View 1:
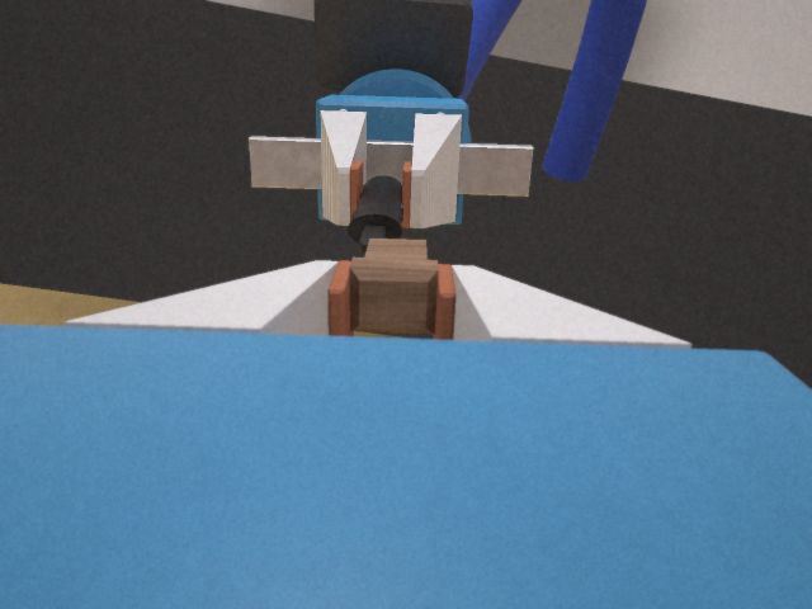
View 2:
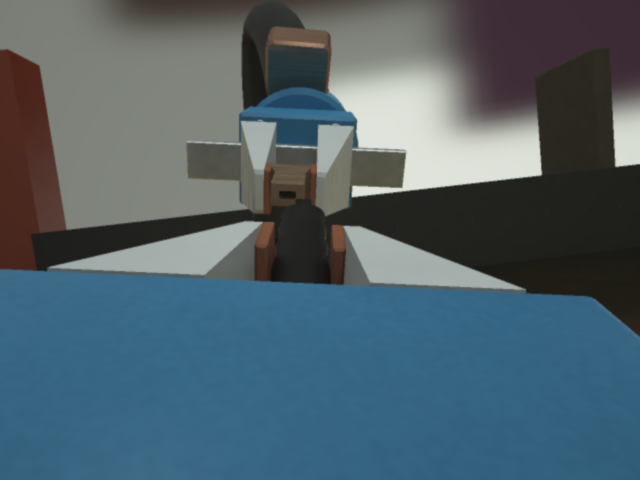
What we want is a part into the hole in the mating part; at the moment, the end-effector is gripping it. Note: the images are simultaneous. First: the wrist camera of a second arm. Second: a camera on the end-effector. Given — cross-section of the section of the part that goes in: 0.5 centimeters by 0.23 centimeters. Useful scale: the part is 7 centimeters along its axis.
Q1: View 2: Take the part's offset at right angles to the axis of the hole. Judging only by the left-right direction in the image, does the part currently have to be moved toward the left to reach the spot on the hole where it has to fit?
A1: Yes
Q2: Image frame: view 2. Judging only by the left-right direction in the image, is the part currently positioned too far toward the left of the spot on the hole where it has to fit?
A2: No
